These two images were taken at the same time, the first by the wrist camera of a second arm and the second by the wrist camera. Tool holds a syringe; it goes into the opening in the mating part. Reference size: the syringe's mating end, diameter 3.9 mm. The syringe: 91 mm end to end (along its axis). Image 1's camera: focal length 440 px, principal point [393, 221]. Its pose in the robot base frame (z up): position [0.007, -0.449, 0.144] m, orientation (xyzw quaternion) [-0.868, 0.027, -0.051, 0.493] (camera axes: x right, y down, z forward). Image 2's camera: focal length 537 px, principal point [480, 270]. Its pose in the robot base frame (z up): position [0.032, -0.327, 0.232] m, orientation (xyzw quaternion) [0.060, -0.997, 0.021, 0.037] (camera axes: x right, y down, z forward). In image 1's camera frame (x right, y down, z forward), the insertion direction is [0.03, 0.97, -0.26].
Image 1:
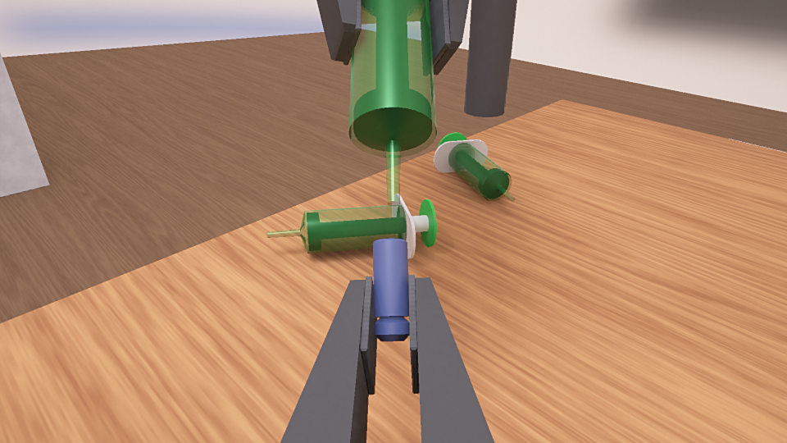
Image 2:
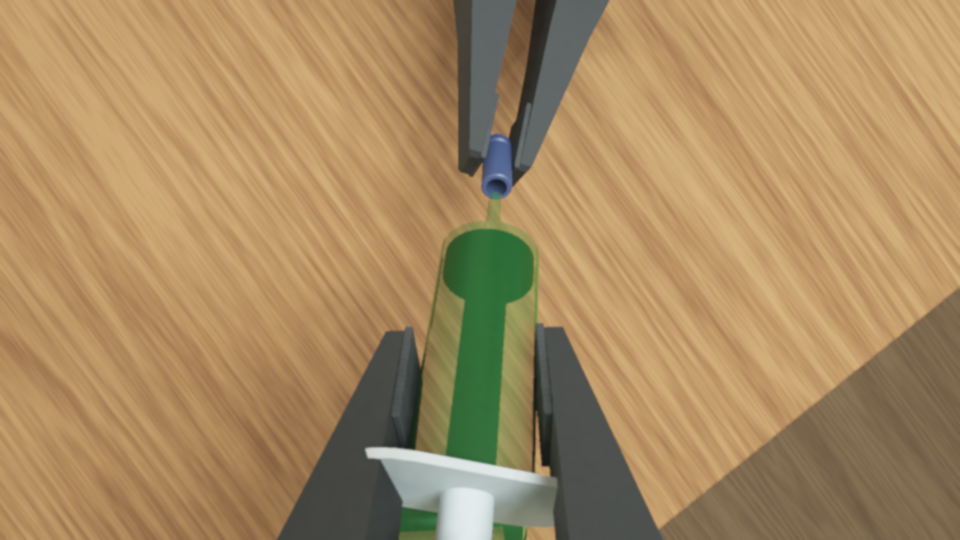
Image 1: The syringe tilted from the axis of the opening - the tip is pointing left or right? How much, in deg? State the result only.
Left, 0.9°
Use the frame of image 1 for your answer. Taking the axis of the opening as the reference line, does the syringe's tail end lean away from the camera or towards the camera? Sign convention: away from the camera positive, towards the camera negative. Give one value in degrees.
+8.2
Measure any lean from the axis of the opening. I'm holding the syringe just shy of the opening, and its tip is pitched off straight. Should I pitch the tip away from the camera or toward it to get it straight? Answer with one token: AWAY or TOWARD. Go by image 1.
AWAY
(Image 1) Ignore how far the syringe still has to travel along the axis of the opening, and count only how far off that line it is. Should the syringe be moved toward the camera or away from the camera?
away from the camera
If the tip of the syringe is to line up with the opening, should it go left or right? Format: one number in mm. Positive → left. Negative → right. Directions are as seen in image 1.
+1.2
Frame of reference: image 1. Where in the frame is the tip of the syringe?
[393, 203]
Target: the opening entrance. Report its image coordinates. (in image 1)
[390, 241]
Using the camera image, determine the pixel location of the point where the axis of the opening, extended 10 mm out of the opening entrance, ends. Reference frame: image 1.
[389, 203]
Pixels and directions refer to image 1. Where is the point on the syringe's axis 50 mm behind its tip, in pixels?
[391, 49]
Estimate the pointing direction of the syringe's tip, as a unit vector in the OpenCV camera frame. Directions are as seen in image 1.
[0.01, 0.92, -0.39]
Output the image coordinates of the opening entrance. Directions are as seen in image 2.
[496, 187]
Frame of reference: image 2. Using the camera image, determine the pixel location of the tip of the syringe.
[495, 196]
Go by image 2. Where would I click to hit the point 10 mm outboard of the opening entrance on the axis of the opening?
[496, 209]
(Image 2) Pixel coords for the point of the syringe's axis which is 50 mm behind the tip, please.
[479, 364]
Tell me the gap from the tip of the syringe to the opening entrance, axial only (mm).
8.9 mm
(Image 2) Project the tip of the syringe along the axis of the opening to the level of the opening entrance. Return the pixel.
[495, 177]
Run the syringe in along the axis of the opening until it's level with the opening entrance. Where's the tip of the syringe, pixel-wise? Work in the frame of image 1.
[394, 239]
